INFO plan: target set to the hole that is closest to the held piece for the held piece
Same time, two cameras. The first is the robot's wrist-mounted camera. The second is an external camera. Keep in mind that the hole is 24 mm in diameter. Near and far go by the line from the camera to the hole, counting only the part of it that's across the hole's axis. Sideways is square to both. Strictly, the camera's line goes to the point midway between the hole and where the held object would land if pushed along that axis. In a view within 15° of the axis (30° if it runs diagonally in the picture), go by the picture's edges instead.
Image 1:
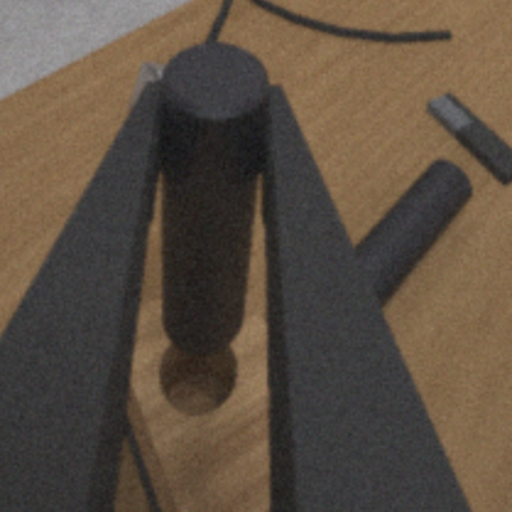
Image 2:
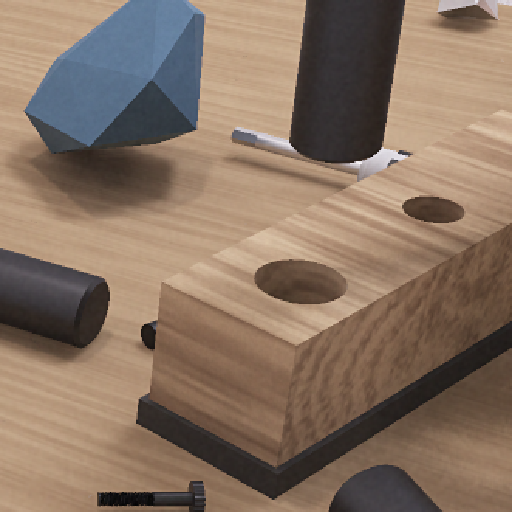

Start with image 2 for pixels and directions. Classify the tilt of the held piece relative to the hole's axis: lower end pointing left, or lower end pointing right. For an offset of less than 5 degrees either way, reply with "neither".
neither
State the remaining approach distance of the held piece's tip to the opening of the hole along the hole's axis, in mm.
38 mm
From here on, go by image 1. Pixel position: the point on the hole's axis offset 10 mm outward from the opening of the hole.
(198, 352)
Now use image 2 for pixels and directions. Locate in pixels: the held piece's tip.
(334, 147)
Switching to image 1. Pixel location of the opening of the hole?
(198, 370)
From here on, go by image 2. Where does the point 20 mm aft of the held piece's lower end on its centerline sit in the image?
(345, 72)
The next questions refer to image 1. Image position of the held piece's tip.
(203, 314)
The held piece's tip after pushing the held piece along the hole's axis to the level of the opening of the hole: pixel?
(202, 385)
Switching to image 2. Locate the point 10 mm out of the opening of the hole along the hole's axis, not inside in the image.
(306, 248)
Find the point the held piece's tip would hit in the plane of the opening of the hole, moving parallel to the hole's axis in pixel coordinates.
(312, 277)
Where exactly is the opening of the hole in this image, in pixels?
(300, 281)
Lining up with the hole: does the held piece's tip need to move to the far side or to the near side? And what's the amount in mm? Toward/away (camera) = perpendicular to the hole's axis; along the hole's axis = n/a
3 mm to the near side
